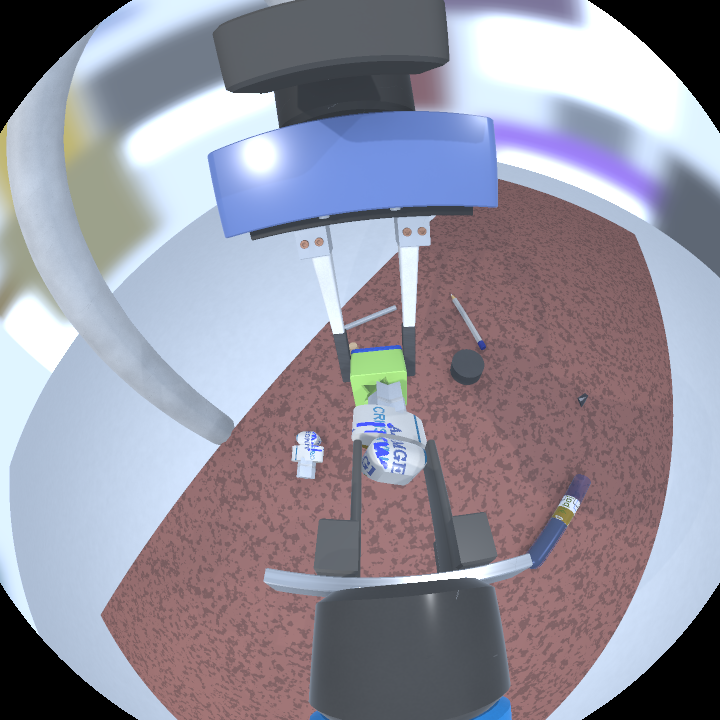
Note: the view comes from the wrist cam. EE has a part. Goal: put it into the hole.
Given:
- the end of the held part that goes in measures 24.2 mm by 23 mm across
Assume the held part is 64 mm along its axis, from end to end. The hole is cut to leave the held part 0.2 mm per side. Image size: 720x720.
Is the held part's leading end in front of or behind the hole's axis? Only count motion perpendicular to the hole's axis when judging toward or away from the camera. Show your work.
Tip at [386, 392], hole at [380, 392]
Gap along the axis ≈ 4.0 mm
Pushed straight in, it lands at [386, 388]
Its miss has a component of 3.5 px toward the viewer
Scale that way ≈ 1.03 px/mm
Offset = 3.5 / 1.03 = 3.4 mm
Final answer: in front
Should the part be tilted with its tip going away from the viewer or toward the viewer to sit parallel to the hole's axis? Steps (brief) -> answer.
If it were straight, the part would be seen about 47° from end-on
It's seen about 42° from end-on
Its rear end leans 47 - 42 = 5° toward the viewer, so its tip points away from the viewer
Final answer: toward
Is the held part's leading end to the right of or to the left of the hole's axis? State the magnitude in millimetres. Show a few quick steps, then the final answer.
Tip at [386, 392], hole at [380, 392]
Gap along the axis ≈ 4.0 mm
Pushed straight in, it lands at [386, 388]
Its miss has a component of 6.4 px to the right
Scale that way ≈ 1.5 px/mm
Offset = 6.4 / 1.5 = 4.3 mm
Final answer: right, 4.3 mm
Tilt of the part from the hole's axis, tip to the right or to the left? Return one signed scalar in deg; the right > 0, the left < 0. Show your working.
Tip at [386, 392]
50 mm back along its center line: [392, 455]
If it were straight, that would be at [393, 460]
The difference has a component of 0.1 px to the left
At about 1.91 px/mm, that's 0.1 / 1.91 = 0.1 mm
Its rear end leans asin(0.1 / 50) = 0° that way
Final answer: 0
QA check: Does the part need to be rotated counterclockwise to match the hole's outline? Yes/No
Yes
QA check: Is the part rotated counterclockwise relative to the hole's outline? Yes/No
No
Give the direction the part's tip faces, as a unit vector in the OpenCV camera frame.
[0.01, -0.56, 0.83]
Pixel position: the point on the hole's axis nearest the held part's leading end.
[380, 396]
